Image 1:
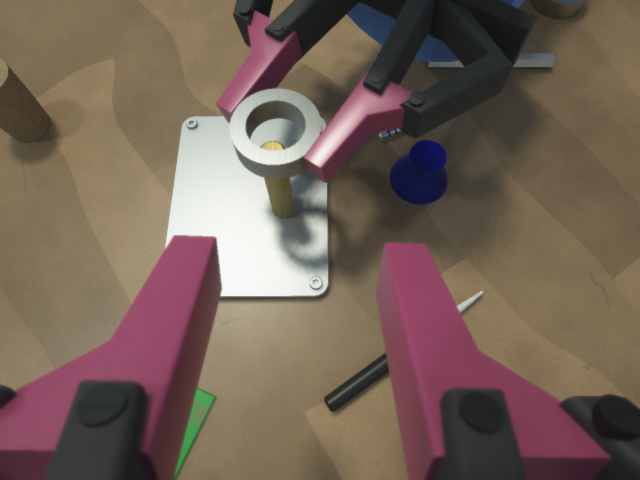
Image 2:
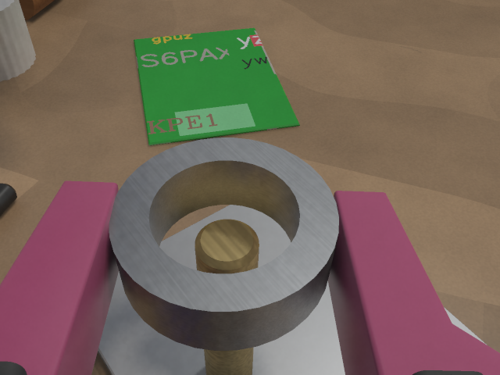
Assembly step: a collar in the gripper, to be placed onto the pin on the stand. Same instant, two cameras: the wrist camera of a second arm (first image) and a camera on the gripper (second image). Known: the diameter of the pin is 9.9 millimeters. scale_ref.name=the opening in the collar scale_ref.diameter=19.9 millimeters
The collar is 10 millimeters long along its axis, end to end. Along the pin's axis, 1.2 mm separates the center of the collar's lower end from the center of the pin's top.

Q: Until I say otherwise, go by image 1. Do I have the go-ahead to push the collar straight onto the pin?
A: Yes. It's lined up and straight, so push it straight on.
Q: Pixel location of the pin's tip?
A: [271, 151]
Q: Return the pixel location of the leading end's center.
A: [278, 141]
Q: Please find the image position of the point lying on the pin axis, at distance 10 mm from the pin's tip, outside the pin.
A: [268, 134]
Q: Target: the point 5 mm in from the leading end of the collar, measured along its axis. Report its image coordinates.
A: [276, 133]
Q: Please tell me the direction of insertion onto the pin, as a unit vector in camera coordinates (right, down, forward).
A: [0.01, 0.37, 0.93]
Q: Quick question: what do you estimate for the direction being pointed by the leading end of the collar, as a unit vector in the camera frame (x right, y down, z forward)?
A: [0.00, 0.37, 0.93]
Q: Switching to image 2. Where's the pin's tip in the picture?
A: [226, 239]
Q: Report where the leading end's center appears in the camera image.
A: [225, 255]
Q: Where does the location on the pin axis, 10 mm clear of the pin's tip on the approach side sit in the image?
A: [226, 194]
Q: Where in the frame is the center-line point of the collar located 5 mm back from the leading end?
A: [225, 233]
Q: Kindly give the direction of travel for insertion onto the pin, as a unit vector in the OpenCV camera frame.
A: [-0.02, 0.70, 0.72]
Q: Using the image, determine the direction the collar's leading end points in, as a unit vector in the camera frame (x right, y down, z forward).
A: [-0.02, 0.70, 0.72]
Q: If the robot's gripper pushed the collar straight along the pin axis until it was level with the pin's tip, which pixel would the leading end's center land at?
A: [226, 260]
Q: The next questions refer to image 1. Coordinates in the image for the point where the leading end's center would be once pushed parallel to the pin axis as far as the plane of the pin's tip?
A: [278, 143]
